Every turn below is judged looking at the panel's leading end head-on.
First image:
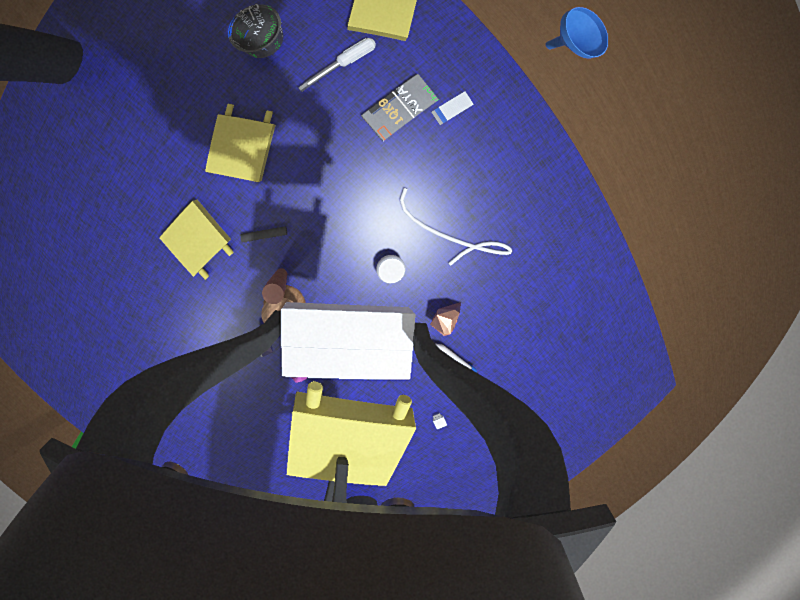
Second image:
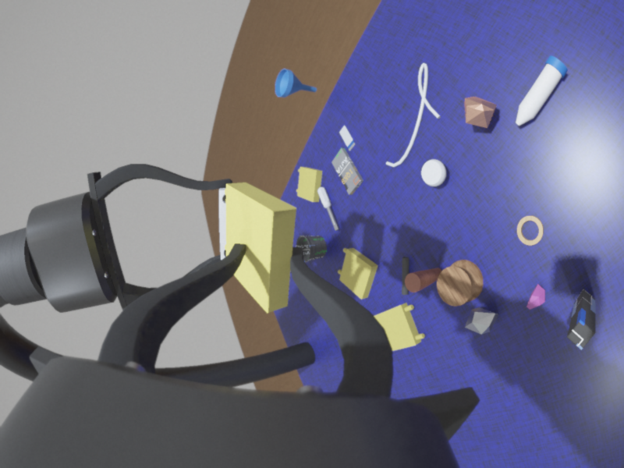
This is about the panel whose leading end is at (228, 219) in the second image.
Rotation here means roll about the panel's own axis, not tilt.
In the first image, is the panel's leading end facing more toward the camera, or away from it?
toward
